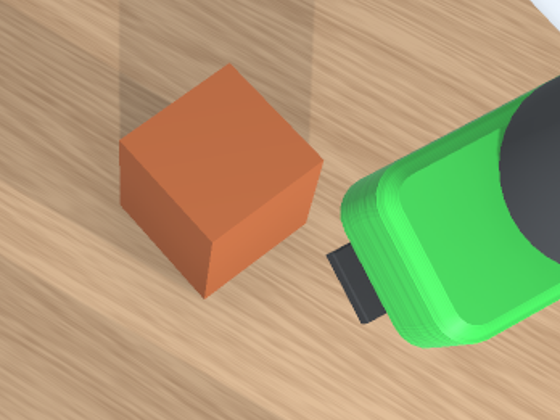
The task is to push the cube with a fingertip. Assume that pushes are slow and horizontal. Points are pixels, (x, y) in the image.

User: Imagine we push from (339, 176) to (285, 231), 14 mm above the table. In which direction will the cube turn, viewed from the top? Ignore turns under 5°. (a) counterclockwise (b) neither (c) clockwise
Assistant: c
